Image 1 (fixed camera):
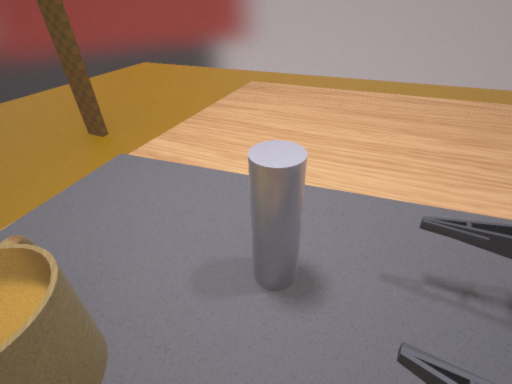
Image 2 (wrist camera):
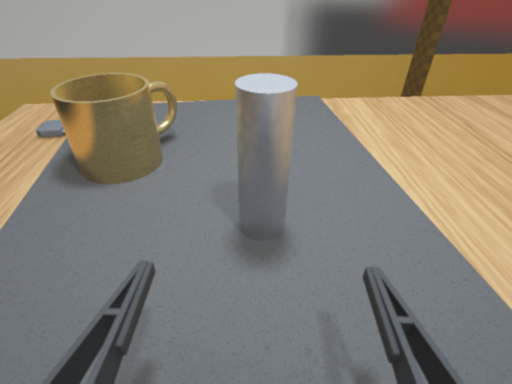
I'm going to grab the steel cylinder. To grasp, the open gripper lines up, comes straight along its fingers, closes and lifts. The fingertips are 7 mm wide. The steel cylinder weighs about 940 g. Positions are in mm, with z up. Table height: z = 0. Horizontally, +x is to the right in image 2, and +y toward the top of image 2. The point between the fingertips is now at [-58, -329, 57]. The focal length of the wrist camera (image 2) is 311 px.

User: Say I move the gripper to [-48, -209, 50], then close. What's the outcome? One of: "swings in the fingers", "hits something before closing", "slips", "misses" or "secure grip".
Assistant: secure grip

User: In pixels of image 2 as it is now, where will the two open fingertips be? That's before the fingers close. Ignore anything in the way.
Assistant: [208, 151] and [331, 154]

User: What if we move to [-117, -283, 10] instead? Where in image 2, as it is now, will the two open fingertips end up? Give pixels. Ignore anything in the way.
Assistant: [96, 258] and [240, 262]

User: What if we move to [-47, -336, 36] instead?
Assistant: [181, 304] and [380, 310]

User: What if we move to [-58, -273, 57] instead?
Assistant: [178, 193] and [338, 197]
